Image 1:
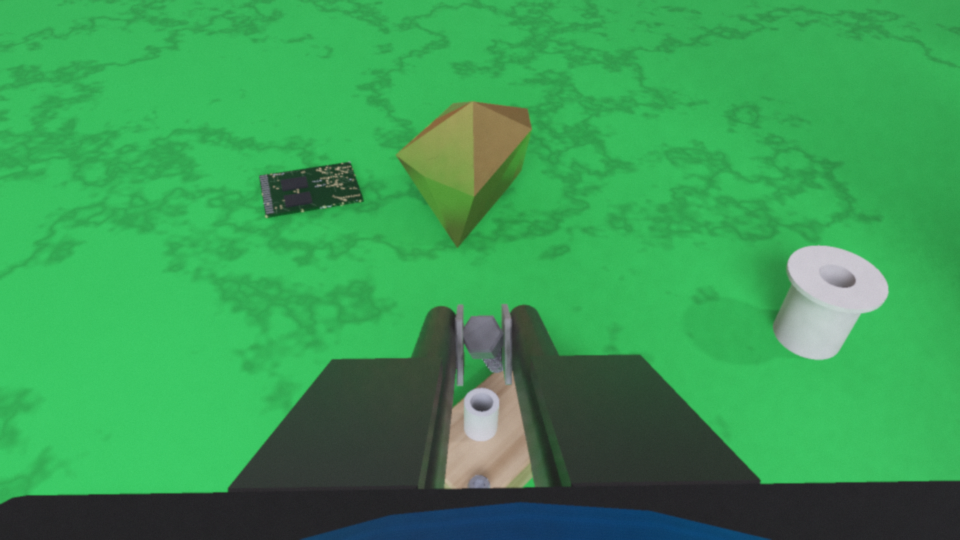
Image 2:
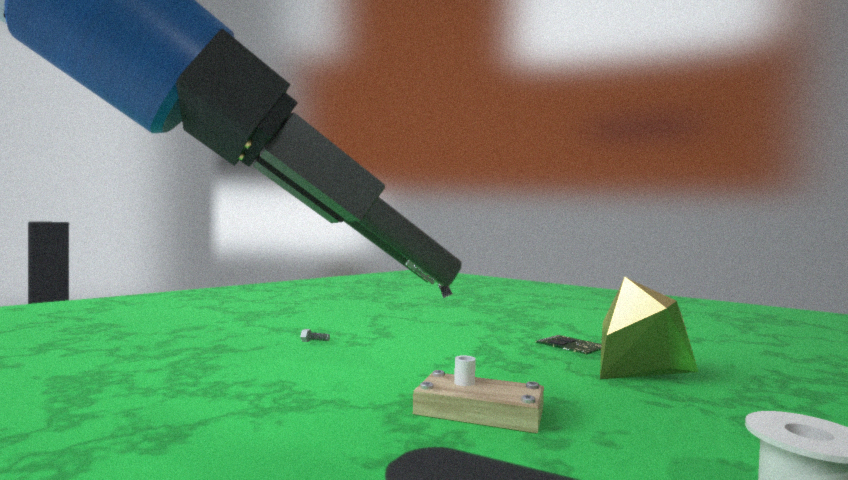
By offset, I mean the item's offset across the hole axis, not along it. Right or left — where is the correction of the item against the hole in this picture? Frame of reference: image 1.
Left
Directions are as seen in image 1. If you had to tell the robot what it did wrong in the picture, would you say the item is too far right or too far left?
I'd say it's too far right.
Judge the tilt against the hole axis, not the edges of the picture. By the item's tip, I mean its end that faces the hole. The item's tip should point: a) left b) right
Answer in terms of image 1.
a
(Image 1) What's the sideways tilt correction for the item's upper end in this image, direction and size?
Right, 12°
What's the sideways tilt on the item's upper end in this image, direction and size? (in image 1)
Left, 12°
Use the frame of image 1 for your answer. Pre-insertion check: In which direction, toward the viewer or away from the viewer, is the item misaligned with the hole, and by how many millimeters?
Toward the viewer, 12.9 mm
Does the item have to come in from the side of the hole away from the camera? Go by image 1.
No
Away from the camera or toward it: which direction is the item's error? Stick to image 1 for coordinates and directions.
Toward the camera.
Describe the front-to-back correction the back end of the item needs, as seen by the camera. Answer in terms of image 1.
Leaning away from the camera
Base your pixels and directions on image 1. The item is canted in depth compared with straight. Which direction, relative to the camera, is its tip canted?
Away from the camera
